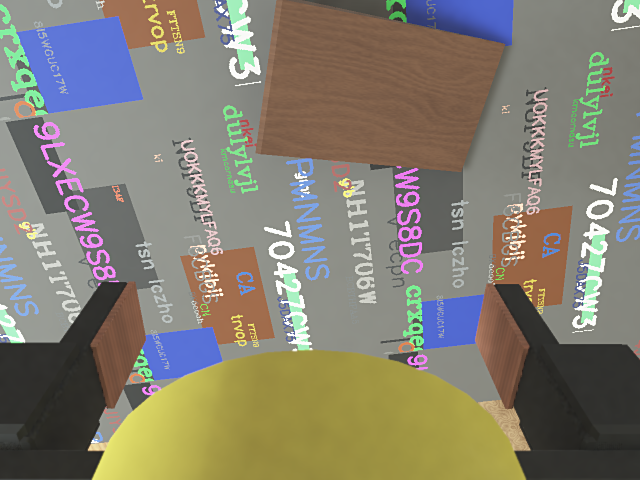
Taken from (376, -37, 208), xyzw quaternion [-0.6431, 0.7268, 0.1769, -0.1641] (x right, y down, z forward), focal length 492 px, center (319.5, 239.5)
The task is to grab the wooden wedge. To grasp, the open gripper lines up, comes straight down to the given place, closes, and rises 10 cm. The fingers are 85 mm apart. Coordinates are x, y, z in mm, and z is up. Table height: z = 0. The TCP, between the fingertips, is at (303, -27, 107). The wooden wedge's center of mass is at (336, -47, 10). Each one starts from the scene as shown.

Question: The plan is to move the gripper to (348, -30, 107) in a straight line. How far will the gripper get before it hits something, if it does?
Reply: All the way

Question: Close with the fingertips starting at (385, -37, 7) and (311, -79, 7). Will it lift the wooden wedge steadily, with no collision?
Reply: No

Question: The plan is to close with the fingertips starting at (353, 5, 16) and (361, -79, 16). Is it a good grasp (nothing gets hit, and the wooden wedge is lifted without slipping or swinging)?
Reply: No.

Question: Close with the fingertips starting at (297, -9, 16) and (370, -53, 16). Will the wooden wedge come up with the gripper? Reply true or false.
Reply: true

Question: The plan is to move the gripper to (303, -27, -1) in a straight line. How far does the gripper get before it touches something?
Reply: About 98 mm
